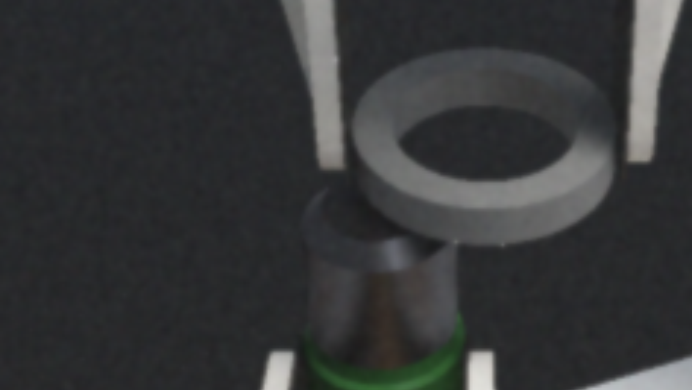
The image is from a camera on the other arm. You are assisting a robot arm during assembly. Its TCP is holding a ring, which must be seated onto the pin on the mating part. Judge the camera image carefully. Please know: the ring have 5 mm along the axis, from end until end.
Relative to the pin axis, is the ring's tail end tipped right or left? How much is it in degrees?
right, 0.7°
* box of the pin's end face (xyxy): [320, 170, 434, 241]
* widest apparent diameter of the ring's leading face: 258 px
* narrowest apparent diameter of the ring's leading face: 162 px
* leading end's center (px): (484, 159)
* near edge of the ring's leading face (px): (490, 247)
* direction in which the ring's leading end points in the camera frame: [-0.01, 0.84, 0.55]
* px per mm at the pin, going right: 10.4
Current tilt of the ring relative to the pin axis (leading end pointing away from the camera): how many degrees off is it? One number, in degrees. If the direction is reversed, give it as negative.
2.1
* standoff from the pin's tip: 1.3 mm
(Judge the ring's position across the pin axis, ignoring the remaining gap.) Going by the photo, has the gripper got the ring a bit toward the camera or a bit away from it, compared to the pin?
A bit away from the camera, 5.0 mm.
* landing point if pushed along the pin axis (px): (484, 170)
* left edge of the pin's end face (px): (320, 206)
